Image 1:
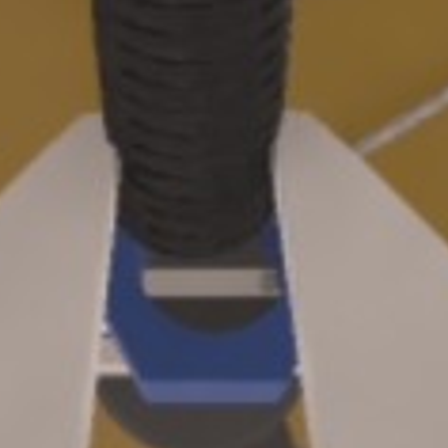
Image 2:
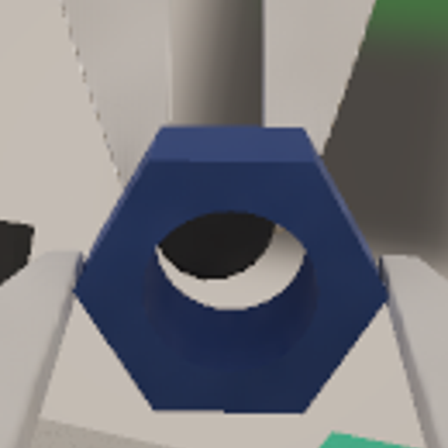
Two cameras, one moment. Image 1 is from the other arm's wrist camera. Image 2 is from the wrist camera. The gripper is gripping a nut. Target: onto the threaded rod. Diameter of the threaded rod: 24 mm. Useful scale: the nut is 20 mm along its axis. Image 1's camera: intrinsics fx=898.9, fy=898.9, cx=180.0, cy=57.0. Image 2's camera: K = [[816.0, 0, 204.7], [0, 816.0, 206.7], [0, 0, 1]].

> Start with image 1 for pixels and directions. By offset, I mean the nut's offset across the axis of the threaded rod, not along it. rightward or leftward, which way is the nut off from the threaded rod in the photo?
rightward
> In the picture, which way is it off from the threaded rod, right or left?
right
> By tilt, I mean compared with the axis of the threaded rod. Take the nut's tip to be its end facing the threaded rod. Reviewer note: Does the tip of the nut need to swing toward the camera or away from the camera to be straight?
The tip needs to swing 18.4° away from the camera.
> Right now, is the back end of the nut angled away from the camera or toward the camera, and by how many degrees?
Away from the camera, 18.4 degrees
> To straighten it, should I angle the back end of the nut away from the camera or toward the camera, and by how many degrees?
Toward the camera, 18.4 degrees
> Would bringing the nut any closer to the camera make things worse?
No
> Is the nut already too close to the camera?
No
